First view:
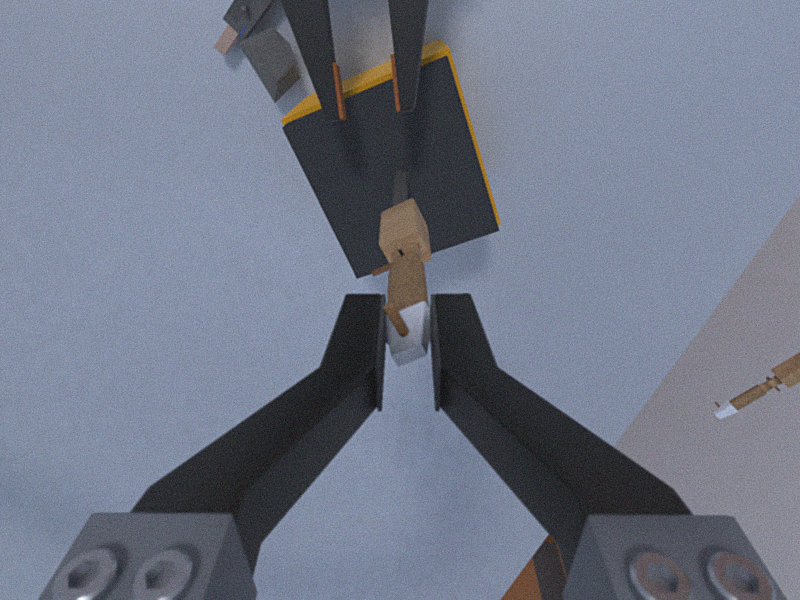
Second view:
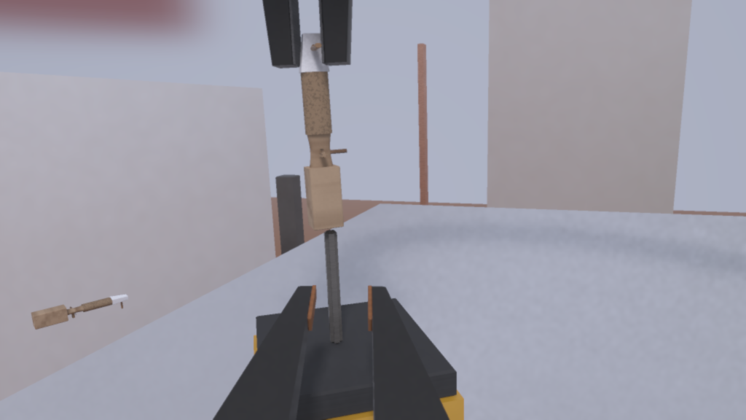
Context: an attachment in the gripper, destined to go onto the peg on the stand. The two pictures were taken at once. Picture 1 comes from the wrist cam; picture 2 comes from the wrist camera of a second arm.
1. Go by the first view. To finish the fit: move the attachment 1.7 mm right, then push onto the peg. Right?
Not yet. That move goes the wrong way. Twist the attachment 5° clockwise, as seen from its back end. Move the attachment 1.7 mm left. Then push it straight on.
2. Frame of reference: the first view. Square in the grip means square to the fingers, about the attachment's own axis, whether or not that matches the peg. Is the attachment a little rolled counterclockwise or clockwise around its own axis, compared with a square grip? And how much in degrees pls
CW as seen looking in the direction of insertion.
Counterclockwise, 25°
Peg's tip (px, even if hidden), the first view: (399, 218)
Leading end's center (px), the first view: (404, 220)
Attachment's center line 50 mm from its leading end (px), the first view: (407, 293)
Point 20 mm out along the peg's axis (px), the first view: (398, 242)
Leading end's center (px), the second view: (325, 225)
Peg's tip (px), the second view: (330, 229)
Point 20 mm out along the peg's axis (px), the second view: (327, 182)
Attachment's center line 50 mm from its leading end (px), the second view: (316, 102)
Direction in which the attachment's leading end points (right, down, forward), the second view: [0.06, 0.98, 0.20]
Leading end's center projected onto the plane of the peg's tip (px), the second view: (326, 229)
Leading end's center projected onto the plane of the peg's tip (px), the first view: (404, 218)
